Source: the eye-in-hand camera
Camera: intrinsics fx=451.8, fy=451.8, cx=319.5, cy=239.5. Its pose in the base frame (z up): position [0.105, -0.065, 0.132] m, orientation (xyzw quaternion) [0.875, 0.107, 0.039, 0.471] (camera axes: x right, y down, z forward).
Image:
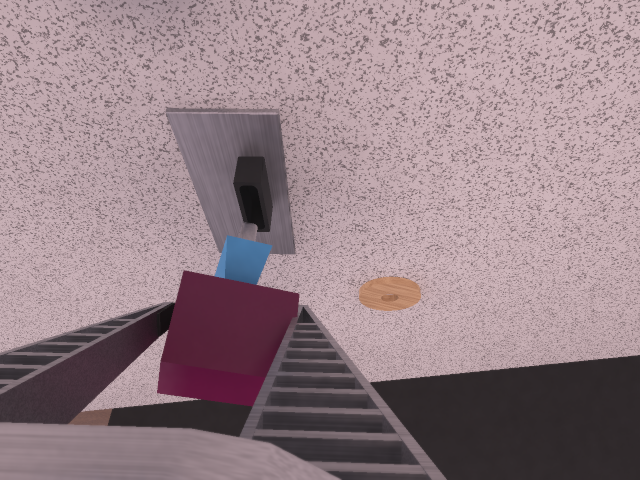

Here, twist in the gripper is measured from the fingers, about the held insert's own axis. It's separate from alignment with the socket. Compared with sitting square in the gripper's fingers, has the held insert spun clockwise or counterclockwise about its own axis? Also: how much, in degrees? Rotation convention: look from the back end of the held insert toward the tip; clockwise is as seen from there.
clockwise, 20 degrees
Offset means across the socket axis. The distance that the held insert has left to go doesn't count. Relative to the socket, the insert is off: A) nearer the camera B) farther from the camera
B
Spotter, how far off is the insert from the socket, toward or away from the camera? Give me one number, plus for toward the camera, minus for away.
-5.7 mm
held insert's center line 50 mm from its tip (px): (222,358)
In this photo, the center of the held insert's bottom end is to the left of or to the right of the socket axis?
left
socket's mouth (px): (252,208)
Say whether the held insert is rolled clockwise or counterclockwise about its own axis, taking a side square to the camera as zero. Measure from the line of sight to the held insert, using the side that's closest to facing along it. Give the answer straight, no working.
clockwise
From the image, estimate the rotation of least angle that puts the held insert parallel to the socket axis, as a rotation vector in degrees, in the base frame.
[-3, 2, 0]
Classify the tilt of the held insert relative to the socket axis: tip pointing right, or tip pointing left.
right
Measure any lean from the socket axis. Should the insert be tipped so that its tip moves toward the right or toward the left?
Its tip should move toward the left.
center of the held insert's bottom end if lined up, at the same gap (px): (249,232)
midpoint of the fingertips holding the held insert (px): (235,314)
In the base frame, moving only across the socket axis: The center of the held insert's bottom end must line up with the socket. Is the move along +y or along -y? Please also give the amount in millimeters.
+y, 5.7 mm
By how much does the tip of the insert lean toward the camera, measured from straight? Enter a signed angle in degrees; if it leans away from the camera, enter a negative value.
3°
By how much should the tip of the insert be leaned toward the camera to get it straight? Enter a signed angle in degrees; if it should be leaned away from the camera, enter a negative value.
-3°
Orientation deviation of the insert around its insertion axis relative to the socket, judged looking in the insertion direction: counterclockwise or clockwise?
clockwise
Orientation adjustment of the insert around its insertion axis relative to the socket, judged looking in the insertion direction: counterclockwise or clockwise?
counterclockwise
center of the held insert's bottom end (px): (244,239)
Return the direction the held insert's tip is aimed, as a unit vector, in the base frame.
[0.03, 0.05, -1.00]
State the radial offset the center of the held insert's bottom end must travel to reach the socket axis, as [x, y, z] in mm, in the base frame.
[1.5, 5.7, 0.0]
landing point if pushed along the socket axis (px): (247,216)
